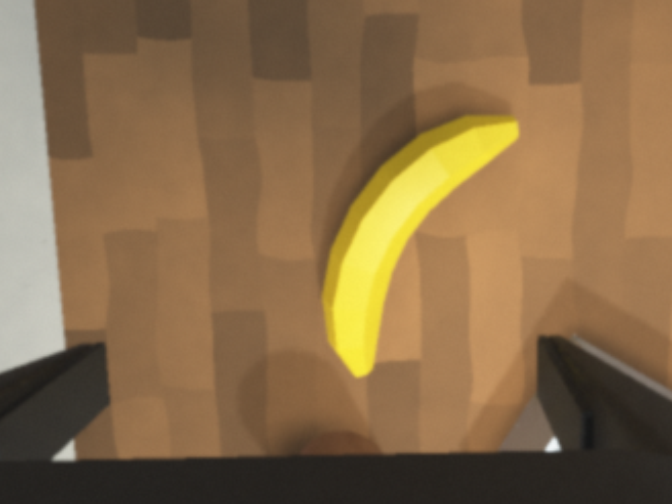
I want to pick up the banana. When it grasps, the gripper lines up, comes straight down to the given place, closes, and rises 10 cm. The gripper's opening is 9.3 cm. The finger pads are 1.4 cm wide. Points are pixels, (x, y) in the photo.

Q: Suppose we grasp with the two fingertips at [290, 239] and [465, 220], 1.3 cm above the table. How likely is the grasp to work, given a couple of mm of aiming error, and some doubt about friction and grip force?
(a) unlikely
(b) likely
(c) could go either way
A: c
